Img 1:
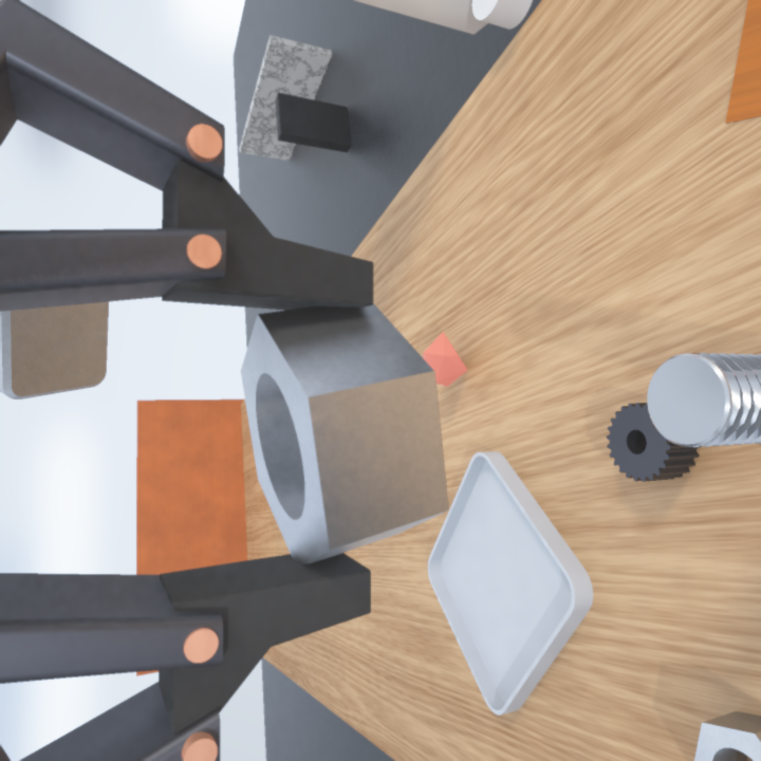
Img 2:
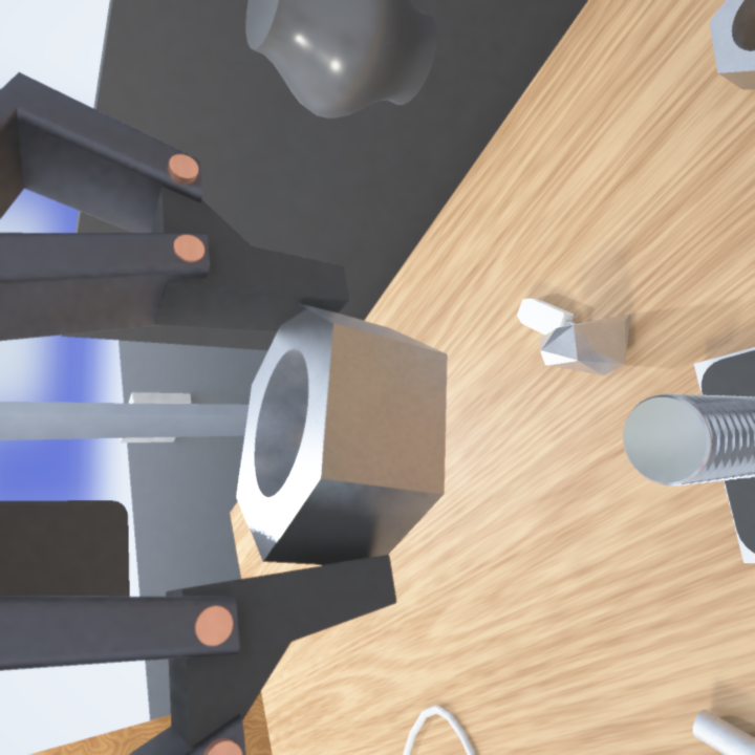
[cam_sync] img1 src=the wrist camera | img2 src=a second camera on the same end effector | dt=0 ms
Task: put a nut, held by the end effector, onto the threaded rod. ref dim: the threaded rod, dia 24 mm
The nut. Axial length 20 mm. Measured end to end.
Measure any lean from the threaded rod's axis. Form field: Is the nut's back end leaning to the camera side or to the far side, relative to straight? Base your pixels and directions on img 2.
The back end leans 5° to the far side.

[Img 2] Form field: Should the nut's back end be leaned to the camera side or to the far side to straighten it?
The back end should be leaned 5° to the camera side.

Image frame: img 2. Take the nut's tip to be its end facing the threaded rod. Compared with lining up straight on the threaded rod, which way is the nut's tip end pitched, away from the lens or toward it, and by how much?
Toward the lens, 5°

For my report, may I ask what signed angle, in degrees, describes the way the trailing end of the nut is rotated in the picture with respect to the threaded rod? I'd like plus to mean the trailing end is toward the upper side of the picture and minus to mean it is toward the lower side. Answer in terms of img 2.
+10°

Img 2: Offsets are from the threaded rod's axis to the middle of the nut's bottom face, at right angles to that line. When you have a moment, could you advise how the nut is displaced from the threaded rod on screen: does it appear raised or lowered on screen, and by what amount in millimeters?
Raised, 2 mm

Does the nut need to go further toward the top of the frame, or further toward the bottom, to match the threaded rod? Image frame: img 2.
Further toward the bottom

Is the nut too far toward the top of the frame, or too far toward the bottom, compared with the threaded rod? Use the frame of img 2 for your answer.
Too far toward the top

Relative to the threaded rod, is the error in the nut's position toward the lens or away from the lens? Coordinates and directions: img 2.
Away from the lens
